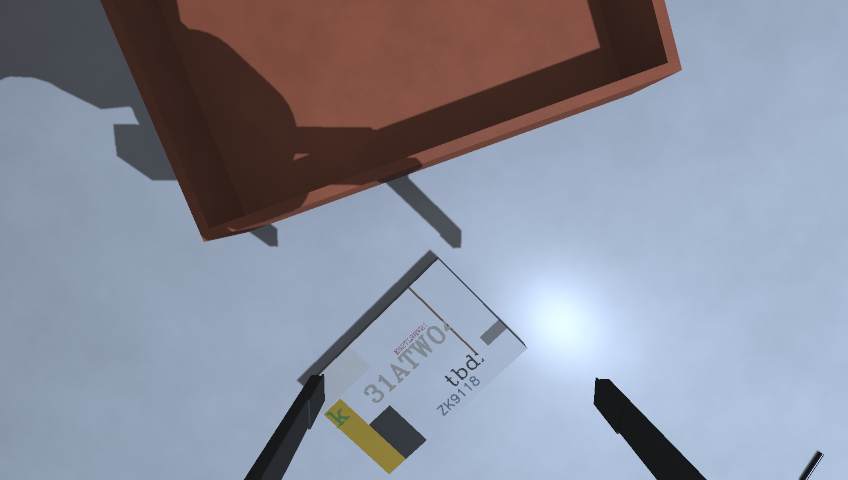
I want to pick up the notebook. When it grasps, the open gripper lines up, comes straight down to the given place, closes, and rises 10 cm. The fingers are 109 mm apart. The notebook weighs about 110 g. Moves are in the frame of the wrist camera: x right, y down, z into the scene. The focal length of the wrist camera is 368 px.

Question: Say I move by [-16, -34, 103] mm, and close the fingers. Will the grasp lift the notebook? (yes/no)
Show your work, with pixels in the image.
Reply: Open fingertips: [341, 277] and [500, 278]
Their height above the table: 5 mm
Way in: clear.
The fingers overlap it by 6 mm from their tips.
They meet a corner or a slope.
That's too steep for friction to hold.
Answer: no
